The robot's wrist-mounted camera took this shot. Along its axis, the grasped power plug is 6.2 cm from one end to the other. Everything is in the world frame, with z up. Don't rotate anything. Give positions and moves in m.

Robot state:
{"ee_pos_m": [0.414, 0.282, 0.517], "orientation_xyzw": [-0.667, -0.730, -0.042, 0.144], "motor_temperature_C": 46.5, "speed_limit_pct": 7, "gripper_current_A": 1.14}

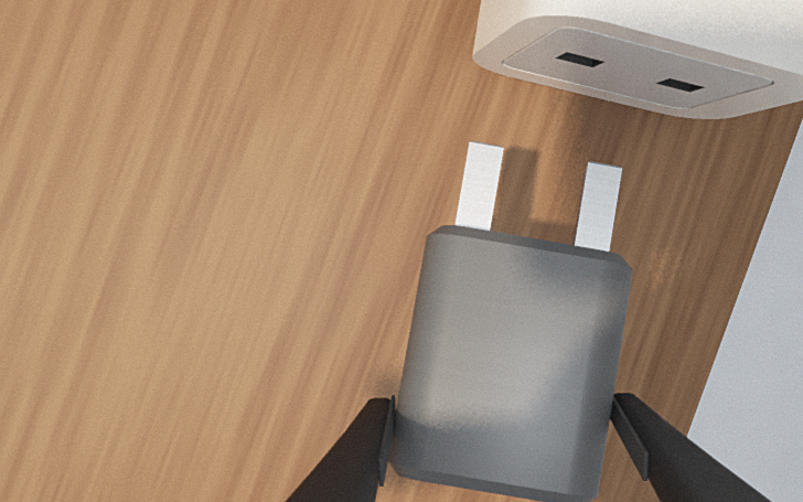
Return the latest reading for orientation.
[-0.667, -0.730, -0.042, 0.144]
